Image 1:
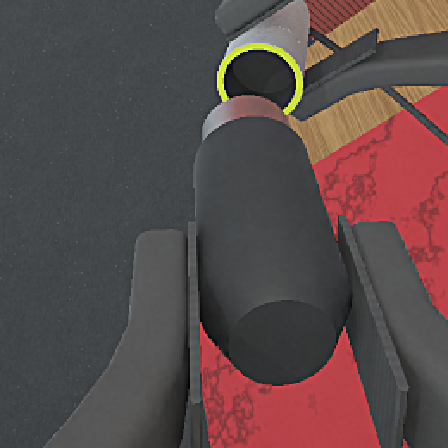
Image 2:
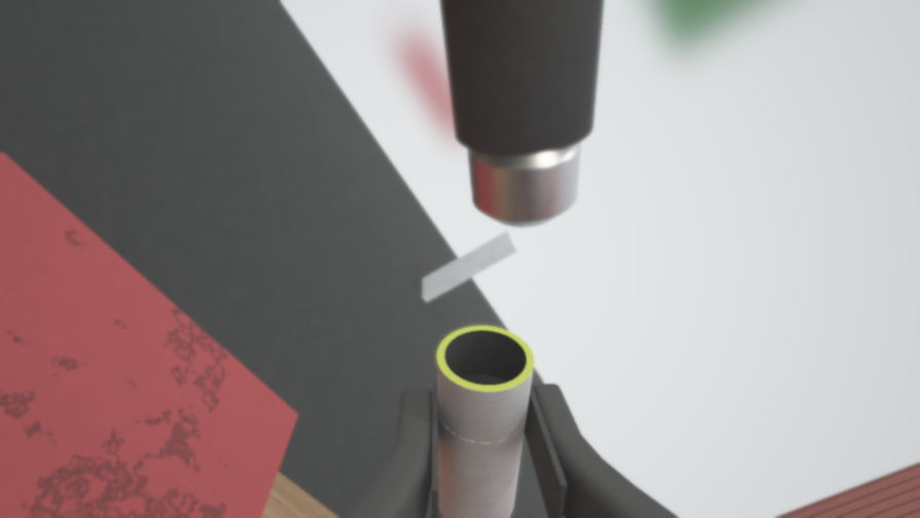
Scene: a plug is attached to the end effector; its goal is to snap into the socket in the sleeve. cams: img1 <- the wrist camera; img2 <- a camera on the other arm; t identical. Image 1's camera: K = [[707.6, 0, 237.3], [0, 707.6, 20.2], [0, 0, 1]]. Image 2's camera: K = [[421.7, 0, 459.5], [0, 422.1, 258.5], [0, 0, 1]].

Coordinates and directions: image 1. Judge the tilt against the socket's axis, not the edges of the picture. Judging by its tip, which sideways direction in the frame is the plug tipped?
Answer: Left
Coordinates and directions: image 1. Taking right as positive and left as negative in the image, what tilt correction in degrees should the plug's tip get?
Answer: 12°
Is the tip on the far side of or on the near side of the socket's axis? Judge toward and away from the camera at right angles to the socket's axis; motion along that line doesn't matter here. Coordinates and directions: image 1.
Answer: Near side
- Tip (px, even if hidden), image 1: x=245, y=130
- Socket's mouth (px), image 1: x=259, y=83
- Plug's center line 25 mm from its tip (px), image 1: x=258, y=203
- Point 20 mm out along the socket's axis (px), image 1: x=249, y=119
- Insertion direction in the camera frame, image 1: [0.14, -0.32, 0.94]
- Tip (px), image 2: x=523, y=207
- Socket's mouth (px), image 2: x=485, y=355
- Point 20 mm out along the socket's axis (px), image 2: x=490, y=277
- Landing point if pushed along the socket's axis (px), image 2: x=507, y=369
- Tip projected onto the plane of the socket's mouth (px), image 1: x=264, y=60
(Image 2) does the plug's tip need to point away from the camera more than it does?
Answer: no
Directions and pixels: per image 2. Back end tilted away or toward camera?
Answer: toward
